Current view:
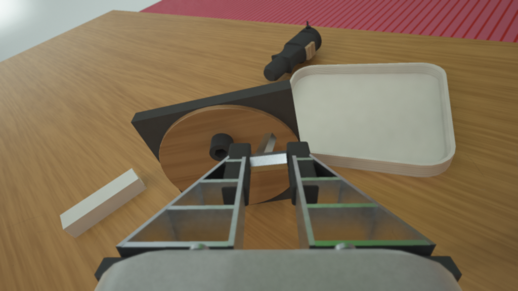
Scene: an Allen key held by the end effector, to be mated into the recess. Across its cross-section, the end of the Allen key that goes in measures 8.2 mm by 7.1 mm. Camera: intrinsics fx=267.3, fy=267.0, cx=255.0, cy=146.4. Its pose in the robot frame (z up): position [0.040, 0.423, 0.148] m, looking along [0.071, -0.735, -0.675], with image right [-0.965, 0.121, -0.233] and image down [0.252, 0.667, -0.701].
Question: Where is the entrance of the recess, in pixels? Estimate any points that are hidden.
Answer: [221, 153]

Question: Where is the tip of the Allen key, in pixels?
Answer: [269, 138]

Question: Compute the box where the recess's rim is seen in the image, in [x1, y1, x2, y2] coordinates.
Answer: [214, 148, 227, 158]

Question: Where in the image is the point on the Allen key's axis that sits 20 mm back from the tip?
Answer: [264, 150]

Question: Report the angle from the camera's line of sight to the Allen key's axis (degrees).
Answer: 19°

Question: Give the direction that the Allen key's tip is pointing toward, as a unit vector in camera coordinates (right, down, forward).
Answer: [0.17, -0.33, 0.93]

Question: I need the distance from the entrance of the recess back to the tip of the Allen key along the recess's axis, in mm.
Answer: 2.9 mm

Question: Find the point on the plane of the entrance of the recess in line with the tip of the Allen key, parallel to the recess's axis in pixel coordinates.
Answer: [269, 135]

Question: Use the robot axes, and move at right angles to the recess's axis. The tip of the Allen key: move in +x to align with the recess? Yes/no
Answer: yes

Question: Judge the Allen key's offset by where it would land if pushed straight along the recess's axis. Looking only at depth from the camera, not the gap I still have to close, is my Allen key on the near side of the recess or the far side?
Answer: It's on the near side.

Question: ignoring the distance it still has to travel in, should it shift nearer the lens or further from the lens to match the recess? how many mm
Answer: further from the lens, 15.7 mm

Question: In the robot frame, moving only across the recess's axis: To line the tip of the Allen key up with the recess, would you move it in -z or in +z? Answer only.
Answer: -z

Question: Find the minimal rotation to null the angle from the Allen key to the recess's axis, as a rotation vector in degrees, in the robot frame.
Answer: [-26, 3, 5]

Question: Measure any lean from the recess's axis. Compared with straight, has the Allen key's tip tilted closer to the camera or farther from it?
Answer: Farther from the camera.

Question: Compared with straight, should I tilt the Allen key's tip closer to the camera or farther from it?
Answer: Closer to the camera.

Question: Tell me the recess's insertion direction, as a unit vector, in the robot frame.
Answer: [-0.11, -0.99, 0.00]

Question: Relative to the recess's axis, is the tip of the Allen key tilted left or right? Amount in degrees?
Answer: right, 12°

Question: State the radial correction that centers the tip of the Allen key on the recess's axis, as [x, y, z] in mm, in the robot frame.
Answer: [31.3, -3.4, -7.4]
